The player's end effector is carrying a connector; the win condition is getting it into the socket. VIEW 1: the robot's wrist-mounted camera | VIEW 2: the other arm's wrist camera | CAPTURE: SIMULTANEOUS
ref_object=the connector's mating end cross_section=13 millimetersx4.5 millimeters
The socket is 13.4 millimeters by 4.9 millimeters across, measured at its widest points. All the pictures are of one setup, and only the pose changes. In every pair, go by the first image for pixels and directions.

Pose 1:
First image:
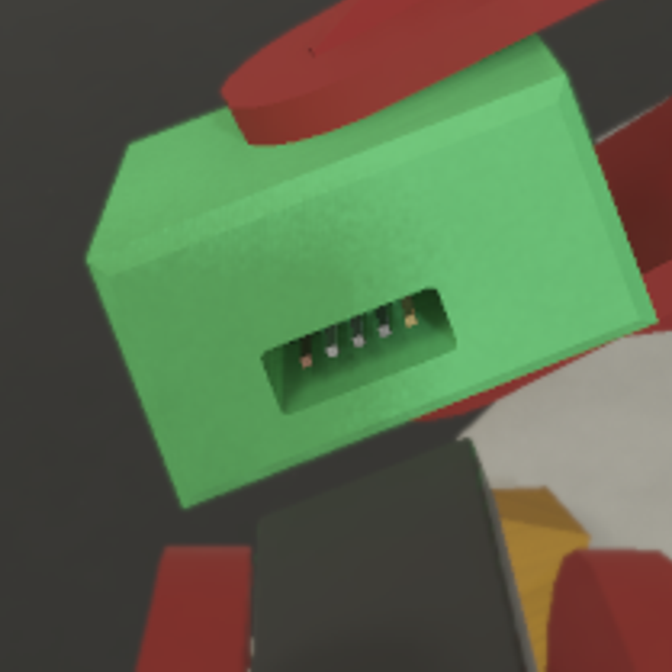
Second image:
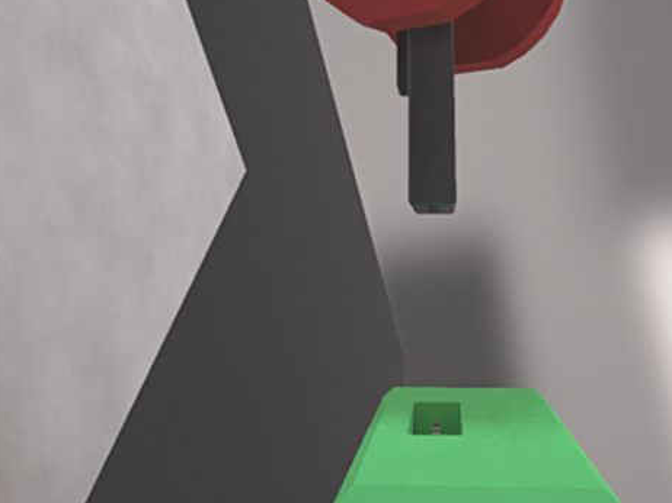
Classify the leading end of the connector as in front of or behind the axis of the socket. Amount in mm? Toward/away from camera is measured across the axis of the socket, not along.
0.0 mm
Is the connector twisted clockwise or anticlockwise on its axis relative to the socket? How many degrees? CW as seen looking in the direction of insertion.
0.0 degrees
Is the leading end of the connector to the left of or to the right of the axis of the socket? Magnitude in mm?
0.1 mm right
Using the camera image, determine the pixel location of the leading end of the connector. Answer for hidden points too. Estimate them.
(377, 510)

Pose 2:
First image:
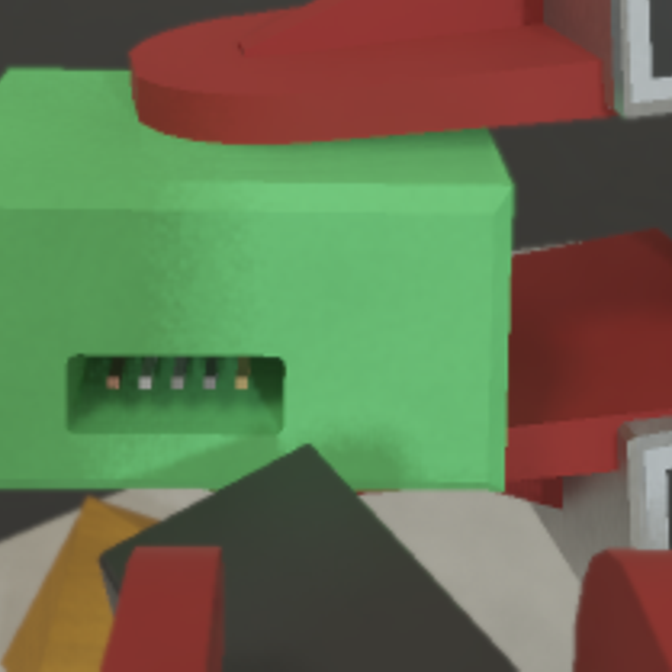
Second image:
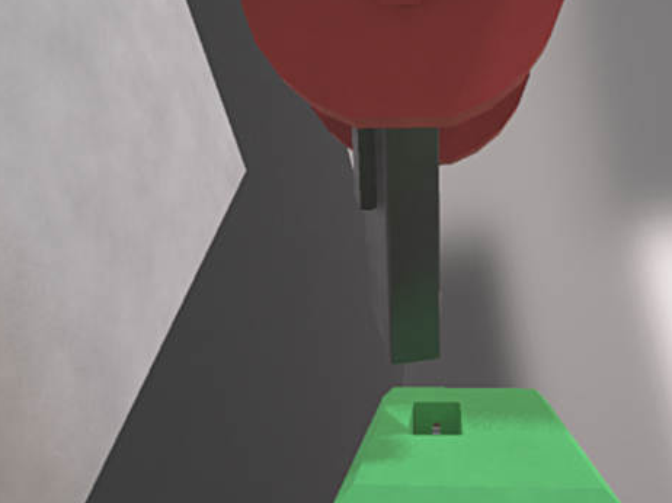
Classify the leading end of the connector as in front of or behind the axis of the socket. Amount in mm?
2.8 mm behind
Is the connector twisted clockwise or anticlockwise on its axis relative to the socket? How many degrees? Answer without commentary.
15.1 degrees anticlockwise
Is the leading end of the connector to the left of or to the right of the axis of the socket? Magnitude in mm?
3.3 mm right
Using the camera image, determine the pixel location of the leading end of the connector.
(215, 529)

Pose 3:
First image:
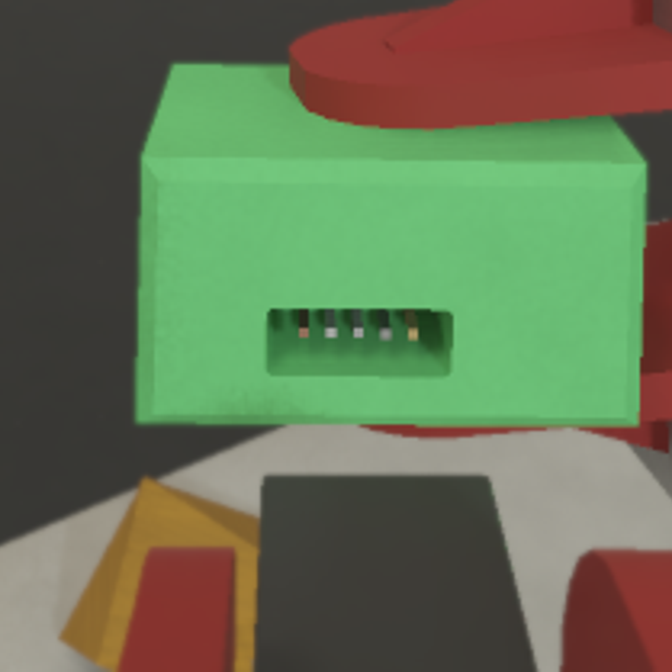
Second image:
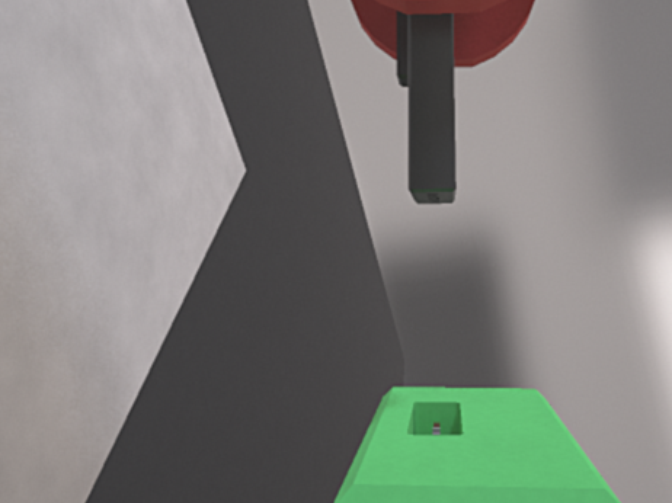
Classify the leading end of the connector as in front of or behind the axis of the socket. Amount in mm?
0.0 mm
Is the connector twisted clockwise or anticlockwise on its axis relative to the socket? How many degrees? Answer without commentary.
0.0 degrees
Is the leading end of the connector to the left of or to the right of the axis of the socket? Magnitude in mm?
0.0 mm
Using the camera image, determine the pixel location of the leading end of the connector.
(375, 510)

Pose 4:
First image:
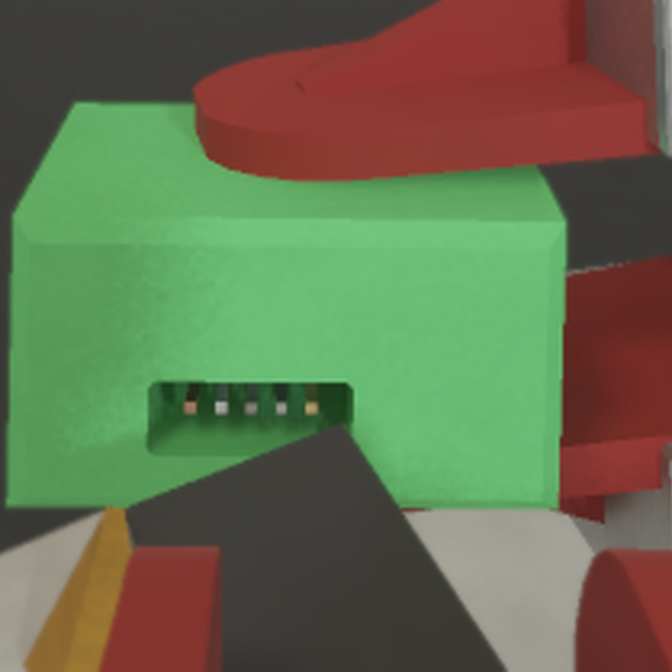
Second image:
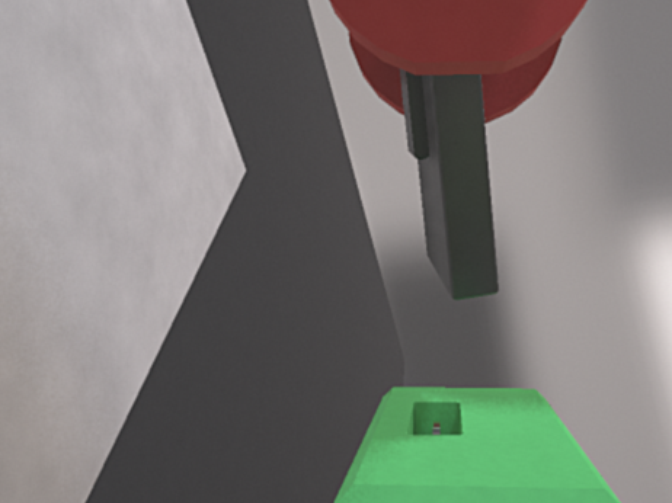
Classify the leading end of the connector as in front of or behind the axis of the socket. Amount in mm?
2.6 mm in front
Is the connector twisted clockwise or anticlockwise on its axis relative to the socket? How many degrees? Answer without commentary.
11.1 degrees anticlockwise
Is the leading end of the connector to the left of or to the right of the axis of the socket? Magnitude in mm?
0.2 mm left
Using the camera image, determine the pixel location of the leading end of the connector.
(242, 496)

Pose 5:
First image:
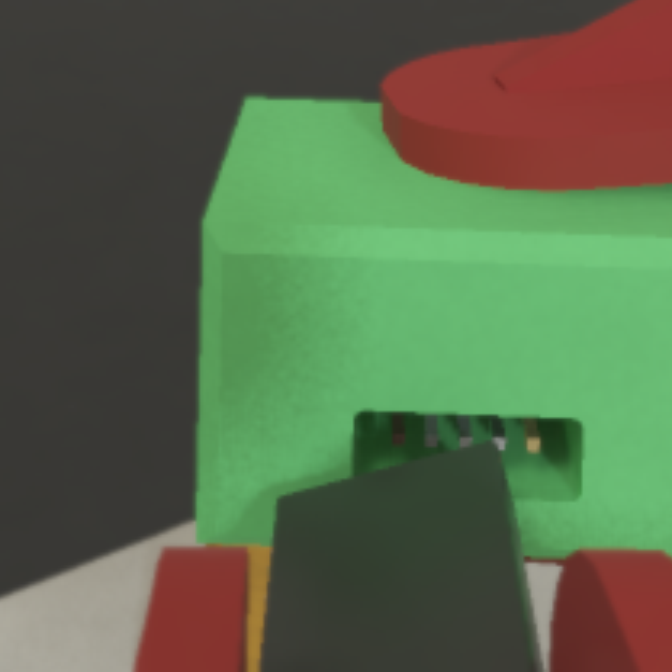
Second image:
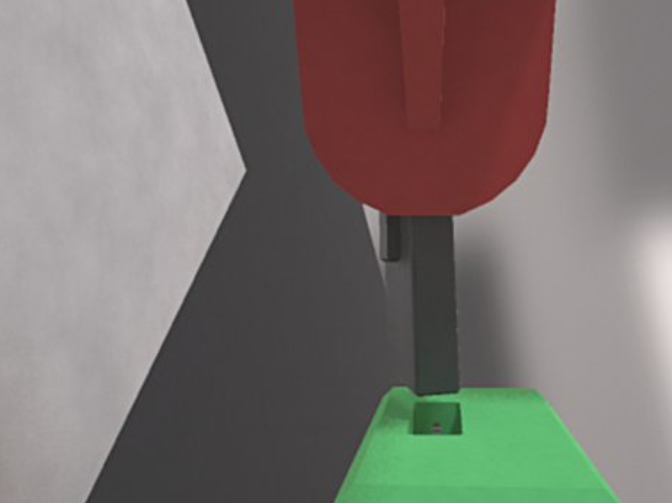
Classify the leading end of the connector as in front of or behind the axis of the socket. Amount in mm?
1.2 mm behind
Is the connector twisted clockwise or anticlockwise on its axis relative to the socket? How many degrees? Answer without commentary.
17.0 degrees anticlockwise
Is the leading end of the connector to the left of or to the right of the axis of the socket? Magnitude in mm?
4.3 mm left
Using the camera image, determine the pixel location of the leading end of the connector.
(395, 502)
